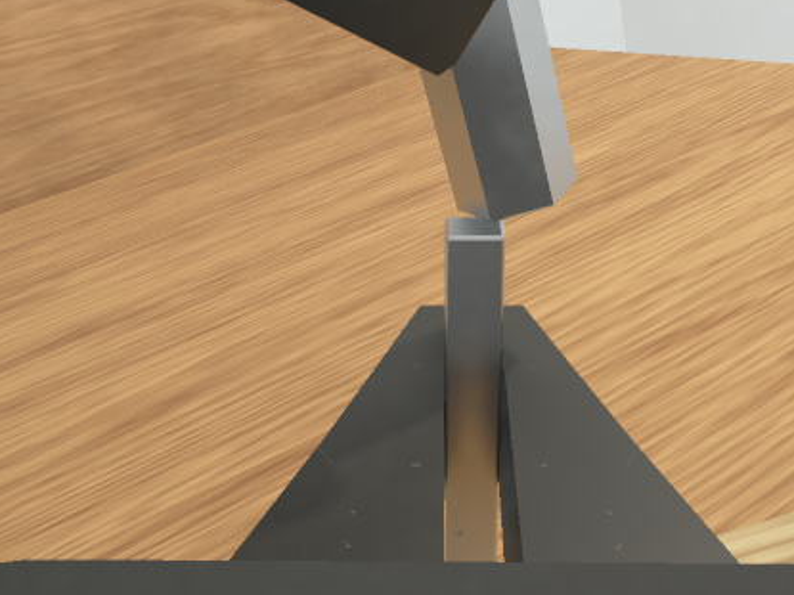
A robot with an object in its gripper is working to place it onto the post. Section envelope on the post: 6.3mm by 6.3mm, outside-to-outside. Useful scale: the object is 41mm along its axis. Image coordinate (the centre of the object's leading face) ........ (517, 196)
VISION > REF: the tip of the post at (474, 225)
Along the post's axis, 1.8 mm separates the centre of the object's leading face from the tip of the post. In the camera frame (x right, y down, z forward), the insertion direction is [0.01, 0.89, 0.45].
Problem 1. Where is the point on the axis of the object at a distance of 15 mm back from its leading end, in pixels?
(485, 63)
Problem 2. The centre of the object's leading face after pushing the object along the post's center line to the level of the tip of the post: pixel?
(517, 212)
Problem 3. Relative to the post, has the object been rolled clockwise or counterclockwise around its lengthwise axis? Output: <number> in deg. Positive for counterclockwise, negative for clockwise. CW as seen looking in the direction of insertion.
32.0
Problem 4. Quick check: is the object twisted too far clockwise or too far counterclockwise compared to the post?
counterclockwise
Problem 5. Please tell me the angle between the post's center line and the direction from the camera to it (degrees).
69.4°
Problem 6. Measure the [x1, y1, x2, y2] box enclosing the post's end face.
[448, 216, 501, 235]
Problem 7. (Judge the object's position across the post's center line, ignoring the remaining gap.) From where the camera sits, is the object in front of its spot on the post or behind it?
behind
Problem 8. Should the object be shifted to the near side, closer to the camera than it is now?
Yes
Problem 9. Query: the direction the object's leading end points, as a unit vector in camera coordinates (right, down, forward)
[0.26, 0.86, 0.44]
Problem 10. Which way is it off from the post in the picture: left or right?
Right
